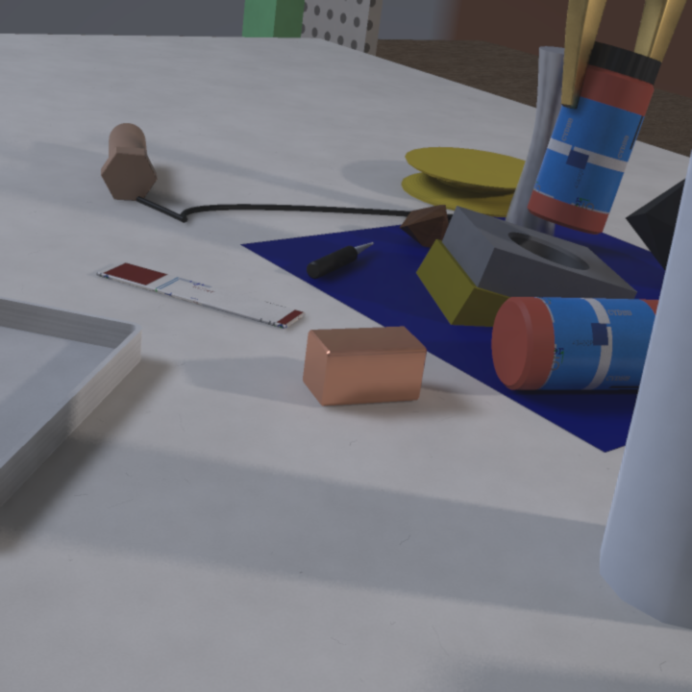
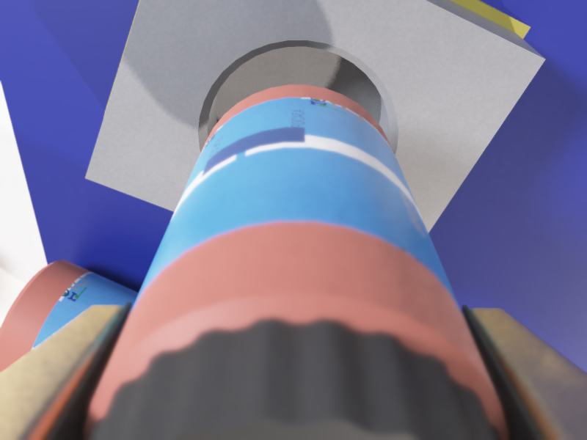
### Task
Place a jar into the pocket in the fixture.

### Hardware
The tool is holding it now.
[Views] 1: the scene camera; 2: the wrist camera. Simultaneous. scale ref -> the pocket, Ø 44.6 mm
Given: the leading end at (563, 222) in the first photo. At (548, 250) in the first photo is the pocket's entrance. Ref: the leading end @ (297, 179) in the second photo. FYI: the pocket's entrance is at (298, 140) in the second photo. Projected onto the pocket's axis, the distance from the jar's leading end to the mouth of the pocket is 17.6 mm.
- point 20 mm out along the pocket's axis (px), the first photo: (563, 217)
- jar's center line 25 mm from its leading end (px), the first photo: (578, 178)
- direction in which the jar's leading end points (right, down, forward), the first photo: [-0.29, 0.92, 0.26]
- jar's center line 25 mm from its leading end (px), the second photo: (296, 229)
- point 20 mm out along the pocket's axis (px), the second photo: (297, 178)
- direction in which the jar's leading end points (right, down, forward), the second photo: [0.01, -0.42, 0.91]
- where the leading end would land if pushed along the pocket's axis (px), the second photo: (297, 146)
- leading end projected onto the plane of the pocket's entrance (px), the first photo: (550, 251)
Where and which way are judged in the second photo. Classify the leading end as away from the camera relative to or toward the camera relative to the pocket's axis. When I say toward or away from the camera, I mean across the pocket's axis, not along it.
away
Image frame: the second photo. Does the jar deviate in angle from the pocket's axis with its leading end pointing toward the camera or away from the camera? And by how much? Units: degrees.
6° away
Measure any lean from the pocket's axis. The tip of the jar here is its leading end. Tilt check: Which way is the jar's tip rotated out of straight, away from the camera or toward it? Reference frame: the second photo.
The tip is rotated 6° away from the camera.
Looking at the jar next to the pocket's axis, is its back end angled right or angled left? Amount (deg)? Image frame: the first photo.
5° left
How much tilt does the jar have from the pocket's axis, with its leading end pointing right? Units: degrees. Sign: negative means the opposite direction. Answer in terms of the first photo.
5
